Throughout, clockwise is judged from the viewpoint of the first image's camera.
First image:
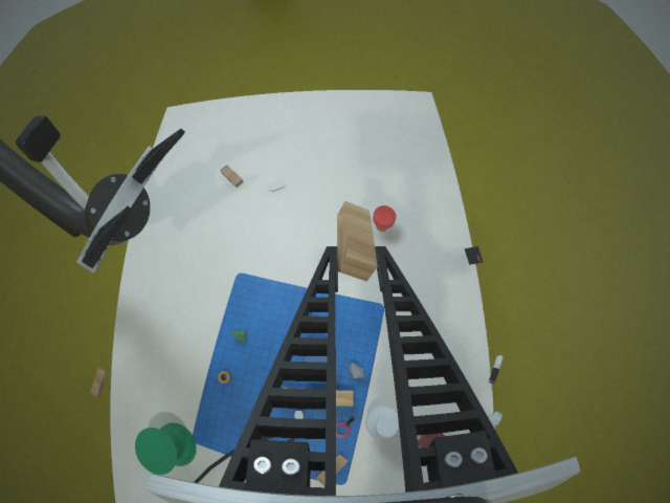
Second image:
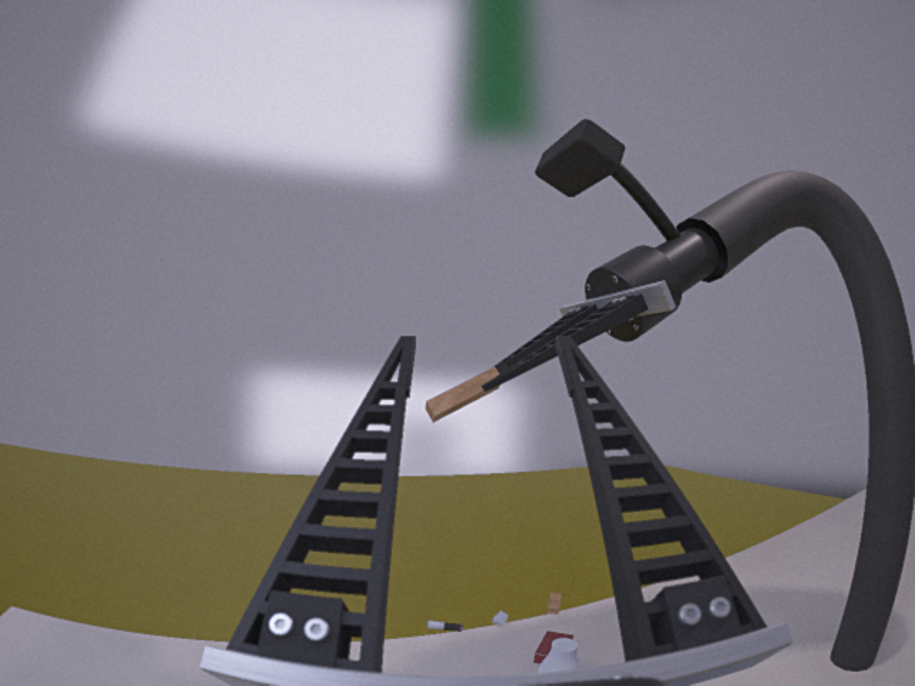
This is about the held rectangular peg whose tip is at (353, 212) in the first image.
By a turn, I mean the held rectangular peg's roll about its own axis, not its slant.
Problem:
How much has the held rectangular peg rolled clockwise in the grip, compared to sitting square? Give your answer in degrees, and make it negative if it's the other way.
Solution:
24.7
